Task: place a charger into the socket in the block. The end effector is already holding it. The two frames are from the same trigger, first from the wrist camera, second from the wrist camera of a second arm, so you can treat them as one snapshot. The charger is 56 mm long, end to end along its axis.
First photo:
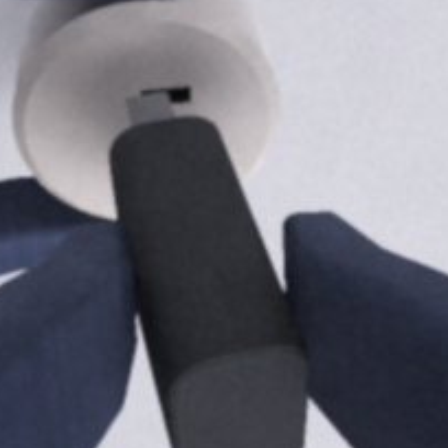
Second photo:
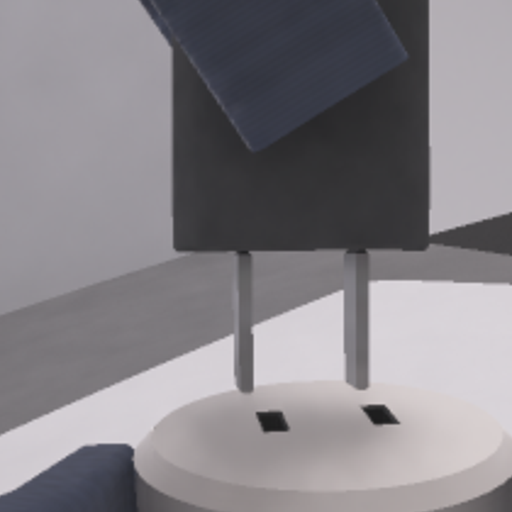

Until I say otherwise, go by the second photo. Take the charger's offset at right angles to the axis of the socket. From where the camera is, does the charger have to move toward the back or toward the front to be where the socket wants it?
back
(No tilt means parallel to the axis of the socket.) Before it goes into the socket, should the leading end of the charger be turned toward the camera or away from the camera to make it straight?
away
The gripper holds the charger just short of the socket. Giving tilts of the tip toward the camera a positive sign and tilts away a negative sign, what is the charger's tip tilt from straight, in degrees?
+8°
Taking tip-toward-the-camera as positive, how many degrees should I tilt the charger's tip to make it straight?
-8 degrees
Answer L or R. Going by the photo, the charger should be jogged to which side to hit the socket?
R
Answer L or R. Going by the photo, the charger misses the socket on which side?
L
